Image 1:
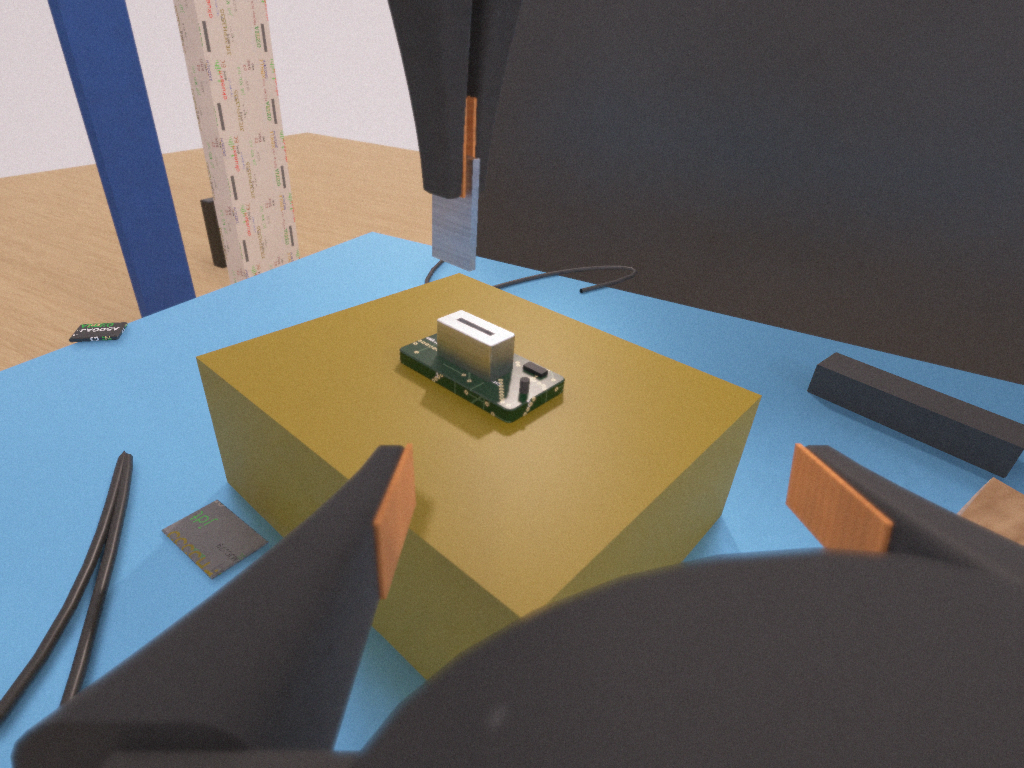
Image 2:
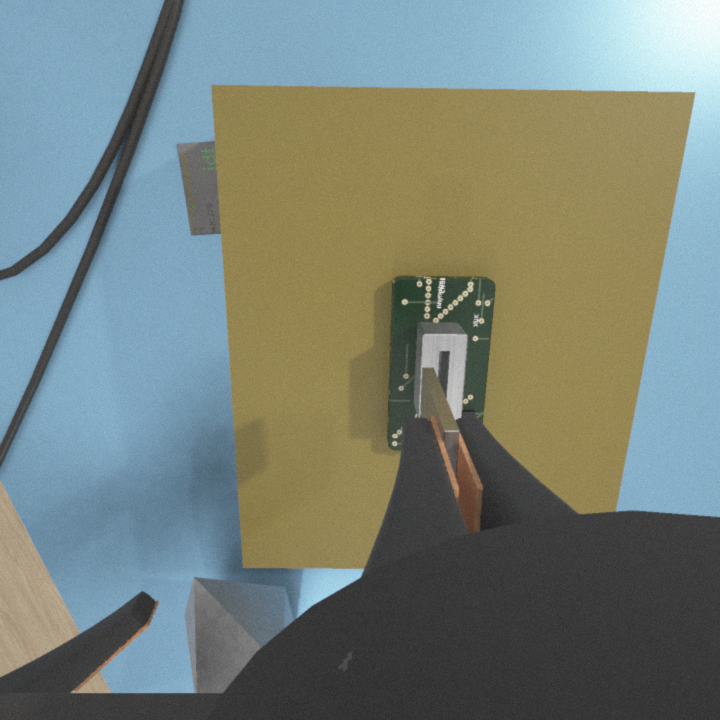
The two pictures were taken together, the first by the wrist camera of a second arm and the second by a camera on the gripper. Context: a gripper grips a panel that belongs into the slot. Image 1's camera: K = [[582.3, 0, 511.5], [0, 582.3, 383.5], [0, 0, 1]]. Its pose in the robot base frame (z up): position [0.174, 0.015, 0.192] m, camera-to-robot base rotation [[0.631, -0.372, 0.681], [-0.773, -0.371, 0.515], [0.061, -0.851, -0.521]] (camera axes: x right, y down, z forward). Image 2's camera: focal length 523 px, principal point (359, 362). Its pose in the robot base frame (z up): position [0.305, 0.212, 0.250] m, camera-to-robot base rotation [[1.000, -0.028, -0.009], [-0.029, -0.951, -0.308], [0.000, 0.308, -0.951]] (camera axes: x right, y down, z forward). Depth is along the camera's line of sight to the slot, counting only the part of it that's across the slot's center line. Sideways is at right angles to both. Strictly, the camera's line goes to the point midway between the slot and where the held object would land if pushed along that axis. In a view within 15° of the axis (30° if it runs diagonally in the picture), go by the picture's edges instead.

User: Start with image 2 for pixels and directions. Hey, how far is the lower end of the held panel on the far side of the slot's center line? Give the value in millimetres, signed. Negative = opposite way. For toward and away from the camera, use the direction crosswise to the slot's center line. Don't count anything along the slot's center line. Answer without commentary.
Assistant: -6.9

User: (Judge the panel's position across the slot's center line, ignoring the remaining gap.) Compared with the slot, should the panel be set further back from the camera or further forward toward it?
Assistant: Further back

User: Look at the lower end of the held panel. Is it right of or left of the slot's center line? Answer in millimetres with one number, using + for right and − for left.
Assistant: -6.7

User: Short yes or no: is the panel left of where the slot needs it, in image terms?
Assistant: Yes
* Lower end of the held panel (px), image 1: (453, 263)
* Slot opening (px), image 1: (475, 326)
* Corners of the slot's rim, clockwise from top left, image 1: (455, 319), (461, 317), (496, 333), (490, 336)
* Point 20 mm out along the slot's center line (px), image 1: (476, 278)
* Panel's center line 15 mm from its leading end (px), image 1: (454, 222)
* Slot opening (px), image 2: (442, 380)
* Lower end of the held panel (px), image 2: (426, 400)
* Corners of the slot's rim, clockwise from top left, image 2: (439, 351), (450, 351), (446, 408), (435, 408)
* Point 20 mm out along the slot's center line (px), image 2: (453, 403)
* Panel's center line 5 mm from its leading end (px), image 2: (428, 408)
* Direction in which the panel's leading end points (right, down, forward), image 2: [0.00, -0.32, 0.95]
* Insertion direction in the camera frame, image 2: [0.00, -0.31, 0.95]
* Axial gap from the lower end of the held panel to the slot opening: 27.1 mm
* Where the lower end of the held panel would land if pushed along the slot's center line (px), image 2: (416, 369)
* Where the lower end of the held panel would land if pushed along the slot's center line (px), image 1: (452, 330)
